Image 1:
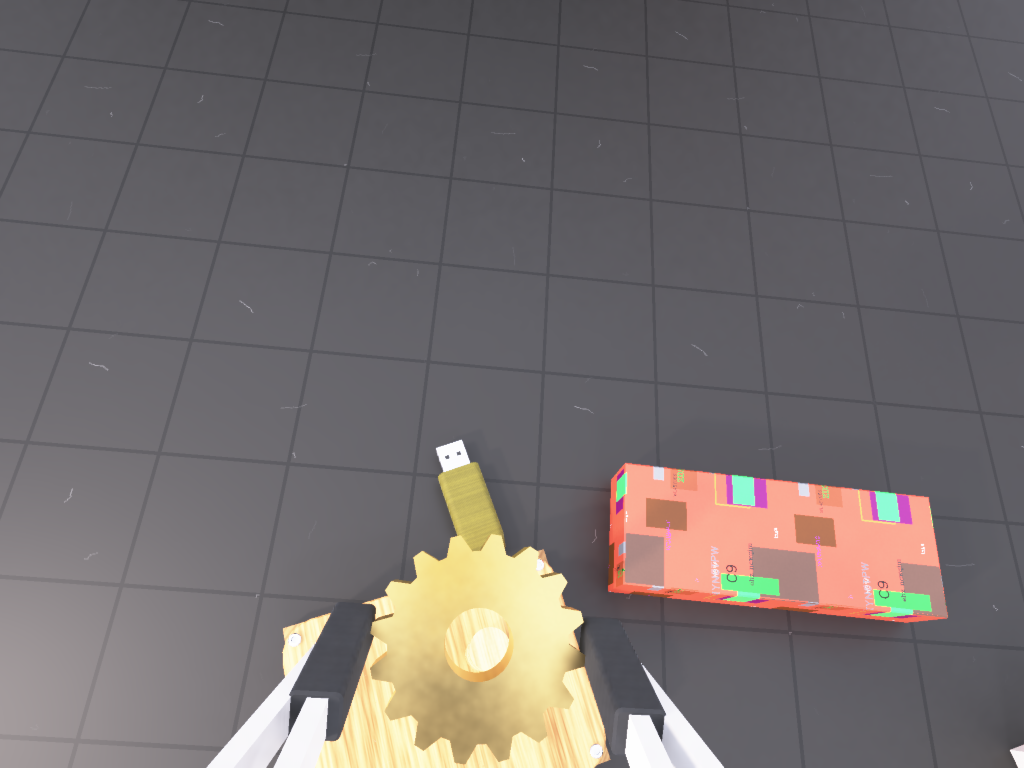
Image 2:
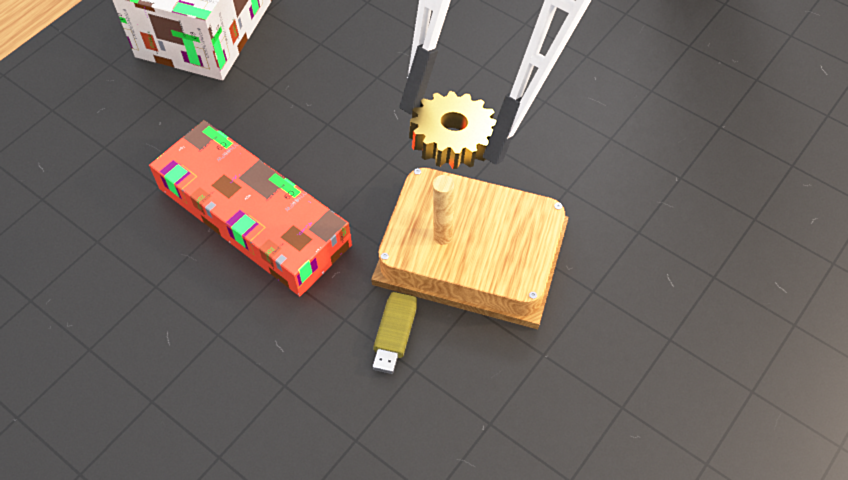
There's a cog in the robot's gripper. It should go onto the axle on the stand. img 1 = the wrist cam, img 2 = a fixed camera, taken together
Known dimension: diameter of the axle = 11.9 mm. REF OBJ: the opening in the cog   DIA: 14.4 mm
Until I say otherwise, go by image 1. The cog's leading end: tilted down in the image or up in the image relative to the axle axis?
Up
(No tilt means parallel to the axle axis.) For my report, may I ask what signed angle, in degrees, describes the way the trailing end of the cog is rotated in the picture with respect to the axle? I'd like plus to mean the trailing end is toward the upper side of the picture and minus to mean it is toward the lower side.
-9°
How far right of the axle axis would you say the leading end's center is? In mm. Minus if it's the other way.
-6
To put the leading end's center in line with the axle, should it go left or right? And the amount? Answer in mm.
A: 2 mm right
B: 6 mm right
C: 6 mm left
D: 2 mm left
B
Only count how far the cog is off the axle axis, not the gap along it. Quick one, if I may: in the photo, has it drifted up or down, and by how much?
Up, 1 mm
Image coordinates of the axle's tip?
(490, 649)
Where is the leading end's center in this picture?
(477, 637)
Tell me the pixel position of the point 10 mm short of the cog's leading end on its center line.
(478, 643)
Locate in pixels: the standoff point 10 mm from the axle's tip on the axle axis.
(492, 647)
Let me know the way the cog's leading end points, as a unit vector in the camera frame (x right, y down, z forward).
[-0.09, 0.25, 0.96]
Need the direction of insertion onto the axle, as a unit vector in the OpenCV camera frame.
[-0.09, 0.39, 0.91]
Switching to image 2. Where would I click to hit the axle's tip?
(443, 183)
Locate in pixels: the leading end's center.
(452, 137)
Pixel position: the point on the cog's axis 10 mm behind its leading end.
(454, 123)
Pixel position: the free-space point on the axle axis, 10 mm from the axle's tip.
(443, 173)
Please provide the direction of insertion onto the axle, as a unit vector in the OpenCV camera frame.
[0.01, 0.53, 0.85]
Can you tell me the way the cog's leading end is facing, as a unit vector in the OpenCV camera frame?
[-0.08, 0.63, 0.77]
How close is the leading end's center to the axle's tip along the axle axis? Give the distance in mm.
46 mm
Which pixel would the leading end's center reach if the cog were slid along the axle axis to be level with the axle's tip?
(450, 189)
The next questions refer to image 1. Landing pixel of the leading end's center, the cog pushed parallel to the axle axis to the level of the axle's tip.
(470, 645)
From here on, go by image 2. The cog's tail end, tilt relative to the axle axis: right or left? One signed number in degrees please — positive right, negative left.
5
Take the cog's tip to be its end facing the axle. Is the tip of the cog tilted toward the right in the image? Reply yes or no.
no
